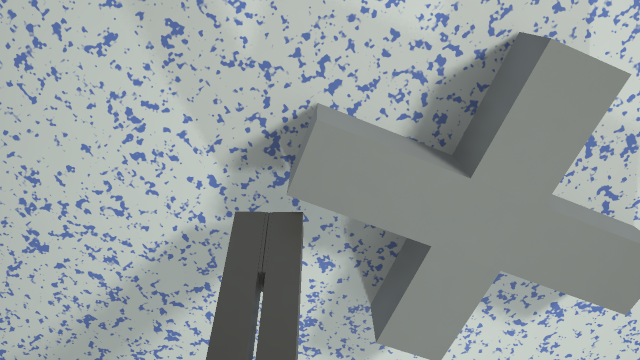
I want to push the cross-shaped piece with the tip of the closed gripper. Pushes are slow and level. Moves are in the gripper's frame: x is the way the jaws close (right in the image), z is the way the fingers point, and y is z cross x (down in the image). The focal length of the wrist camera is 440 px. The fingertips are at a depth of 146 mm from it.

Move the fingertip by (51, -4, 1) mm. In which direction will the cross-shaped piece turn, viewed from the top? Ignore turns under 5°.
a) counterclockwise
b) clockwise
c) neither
b

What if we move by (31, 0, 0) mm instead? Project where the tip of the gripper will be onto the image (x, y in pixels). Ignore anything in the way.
(362, 223)

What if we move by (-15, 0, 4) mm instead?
(226, 212)

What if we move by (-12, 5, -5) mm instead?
(232, 244)

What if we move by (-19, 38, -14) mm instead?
(222, 318)
